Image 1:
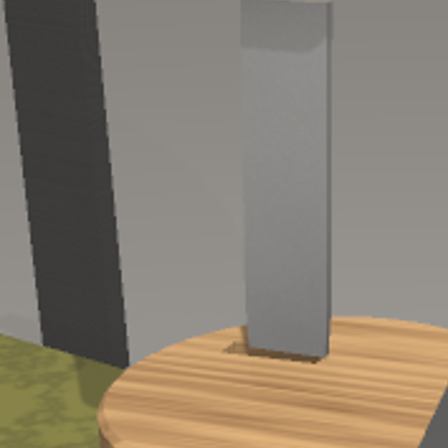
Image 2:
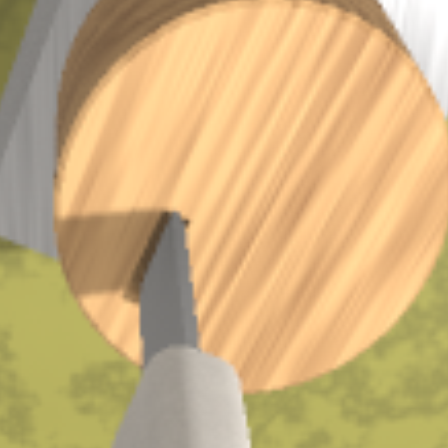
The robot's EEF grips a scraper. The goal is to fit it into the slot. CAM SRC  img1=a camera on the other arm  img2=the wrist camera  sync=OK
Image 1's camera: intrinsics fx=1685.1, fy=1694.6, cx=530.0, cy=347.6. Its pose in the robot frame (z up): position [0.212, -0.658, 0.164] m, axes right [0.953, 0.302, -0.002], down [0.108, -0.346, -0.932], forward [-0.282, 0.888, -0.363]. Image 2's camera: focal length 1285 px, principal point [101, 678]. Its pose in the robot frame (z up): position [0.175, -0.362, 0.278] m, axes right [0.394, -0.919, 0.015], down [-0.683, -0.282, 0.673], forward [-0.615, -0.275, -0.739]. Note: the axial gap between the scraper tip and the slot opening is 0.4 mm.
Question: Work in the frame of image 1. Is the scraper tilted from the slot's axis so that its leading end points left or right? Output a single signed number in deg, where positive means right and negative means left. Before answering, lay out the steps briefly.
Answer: Leading end at [288, 351]
50 mm back along its center line: [286, 60]
If it were straight, that would be at [271, 61]
The difference has a component of 14.9 px right
At about 6.24 px/mm, that's 14.9 / 6.24 = 2.4 mm
Its rear end leans asin(2.4 / 50) = 3° that way, so its leading end points left
=> -3

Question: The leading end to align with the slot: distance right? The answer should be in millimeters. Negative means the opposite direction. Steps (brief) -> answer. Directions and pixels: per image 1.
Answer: Leading end at [288, 351], slot at [274, 352]
Gap along the axis ≈ 0.4 mm
Pushed straight in, it lands at [288, 353]
Its miss has a component of 14.0 px right
Scale that way ≈ 5.86 px/mm
Offset = 14.0 / 5.86 = 2.4 mm
=> -2.4

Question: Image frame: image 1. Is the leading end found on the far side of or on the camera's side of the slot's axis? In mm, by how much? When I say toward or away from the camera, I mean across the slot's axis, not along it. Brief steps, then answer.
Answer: Image 1: leading end at [288, 351], slot at [274, 352]
Image 2: leading end at [160, 248], slot at [155, 260]
Let g be the gap along the axis, d the offset away from image 1's camera, and s the offset to the right in image 1
s ≈ 2.4 mm
In image 1 it looks 0.1 mm out along the axis: 0.93 g + 0.36 d = 0.1
In image 2 it looks 1.1 mm across the axis (right is positive): -1.0 d + 0.07 s = 1.1
Solving: g = 0.5 mm, d = -0.9 mm
=> 0.9 mm to the camera's side

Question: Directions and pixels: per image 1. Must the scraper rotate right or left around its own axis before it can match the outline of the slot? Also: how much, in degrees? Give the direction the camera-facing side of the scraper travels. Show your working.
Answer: Across its leading end, its midline runs from [250, 345] to [326, 356]
Matched to the slot, that would run from [251, 345] to [326, 357]
So it's rolled about 2° right
=> 2° left

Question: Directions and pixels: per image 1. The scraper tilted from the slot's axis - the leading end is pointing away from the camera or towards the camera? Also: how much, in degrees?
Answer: 1° towards
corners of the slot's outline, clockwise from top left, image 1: [220, 352], [234, 341], [328, 352], [316, 363]
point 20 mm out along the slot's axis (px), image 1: [267, 241]
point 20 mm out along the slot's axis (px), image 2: [160, 312]
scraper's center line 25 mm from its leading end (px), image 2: [165, 307]
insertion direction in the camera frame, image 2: [-0.01, -0.67, 0.74]
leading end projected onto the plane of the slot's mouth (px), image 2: [160, 247]

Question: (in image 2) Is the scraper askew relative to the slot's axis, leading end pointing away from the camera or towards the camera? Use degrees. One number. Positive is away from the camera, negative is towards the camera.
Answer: 3
